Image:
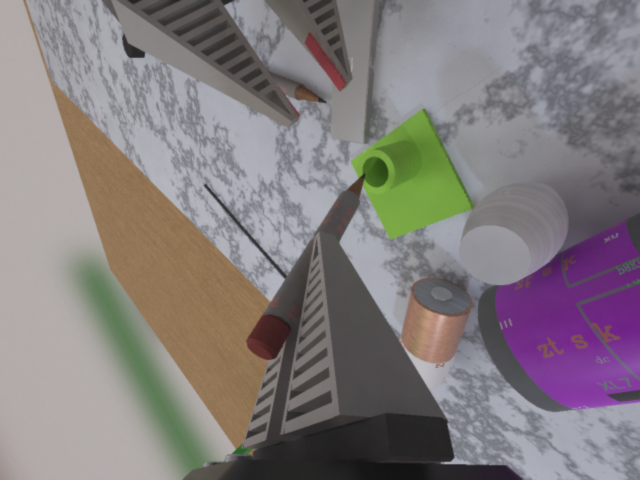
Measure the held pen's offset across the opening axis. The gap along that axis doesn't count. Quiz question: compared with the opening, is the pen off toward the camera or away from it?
Away from it
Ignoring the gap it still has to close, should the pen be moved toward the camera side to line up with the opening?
Yes
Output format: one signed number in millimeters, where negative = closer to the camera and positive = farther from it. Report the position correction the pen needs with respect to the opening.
-4
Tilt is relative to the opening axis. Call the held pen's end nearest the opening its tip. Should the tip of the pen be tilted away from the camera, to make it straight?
No
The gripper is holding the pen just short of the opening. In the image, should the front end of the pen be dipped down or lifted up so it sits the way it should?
down
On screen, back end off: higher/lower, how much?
Lower, 21°
